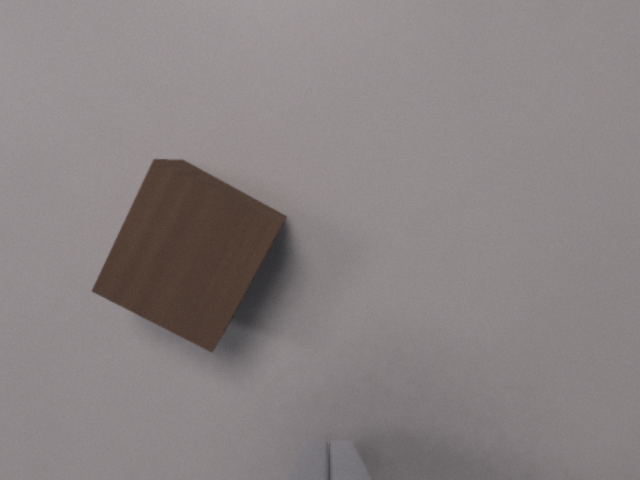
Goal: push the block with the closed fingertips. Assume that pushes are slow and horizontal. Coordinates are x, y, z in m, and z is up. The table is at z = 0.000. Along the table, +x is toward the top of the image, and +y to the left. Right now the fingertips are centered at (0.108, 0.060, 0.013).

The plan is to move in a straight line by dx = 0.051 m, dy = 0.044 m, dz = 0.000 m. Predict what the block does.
It slides, and turns clockwise by about 50° (seen from above).
